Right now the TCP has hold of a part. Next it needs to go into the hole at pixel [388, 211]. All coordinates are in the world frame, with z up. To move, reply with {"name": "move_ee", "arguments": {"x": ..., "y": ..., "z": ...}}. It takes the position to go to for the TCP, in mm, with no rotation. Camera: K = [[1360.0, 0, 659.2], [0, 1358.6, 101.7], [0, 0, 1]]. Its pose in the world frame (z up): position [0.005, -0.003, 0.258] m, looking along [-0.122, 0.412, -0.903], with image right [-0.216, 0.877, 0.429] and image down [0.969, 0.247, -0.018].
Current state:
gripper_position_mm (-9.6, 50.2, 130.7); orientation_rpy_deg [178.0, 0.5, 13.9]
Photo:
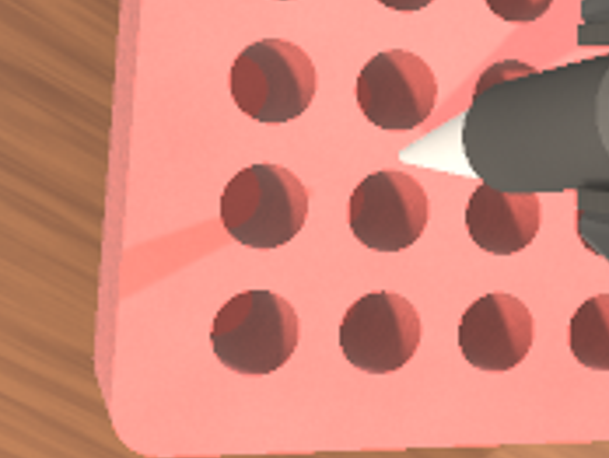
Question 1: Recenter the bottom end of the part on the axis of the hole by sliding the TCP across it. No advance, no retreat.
{"name": "move_ee", "arguments": {"x": -0.9, "y": 52.2, "z": 130.7}}
